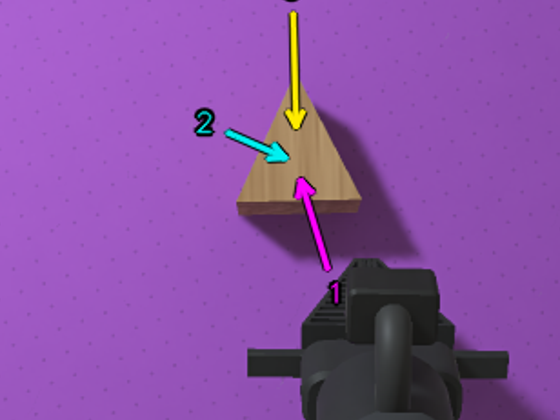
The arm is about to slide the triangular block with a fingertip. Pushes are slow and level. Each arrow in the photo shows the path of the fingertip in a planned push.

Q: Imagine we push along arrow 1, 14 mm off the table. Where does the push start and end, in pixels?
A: From [327, 268] to [300, 180]

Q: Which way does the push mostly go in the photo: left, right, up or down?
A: up

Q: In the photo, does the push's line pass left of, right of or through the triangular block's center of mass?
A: Through it

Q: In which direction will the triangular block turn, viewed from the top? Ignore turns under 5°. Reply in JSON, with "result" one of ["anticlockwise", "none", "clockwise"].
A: {"result": "none"}
